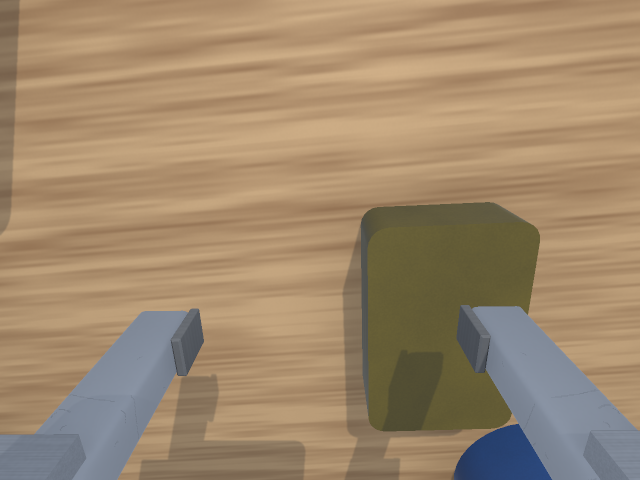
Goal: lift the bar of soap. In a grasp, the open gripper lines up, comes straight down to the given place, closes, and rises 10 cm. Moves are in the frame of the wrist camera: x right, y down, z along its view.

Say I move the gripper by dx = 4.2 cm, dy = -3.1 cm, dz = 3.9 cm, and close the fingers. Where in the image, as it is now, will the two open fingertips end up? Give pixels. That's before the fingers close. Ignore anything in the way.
(344, 221) and (530, 217)

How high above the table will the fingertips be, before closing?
0.9 cm

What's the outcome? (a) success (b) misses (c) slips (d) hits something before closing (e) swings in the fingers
a

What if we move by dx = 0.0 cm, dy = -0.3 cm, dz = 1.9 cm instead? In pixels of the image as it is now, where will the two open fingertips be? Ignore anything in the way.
(220, 302) and (436, 299)
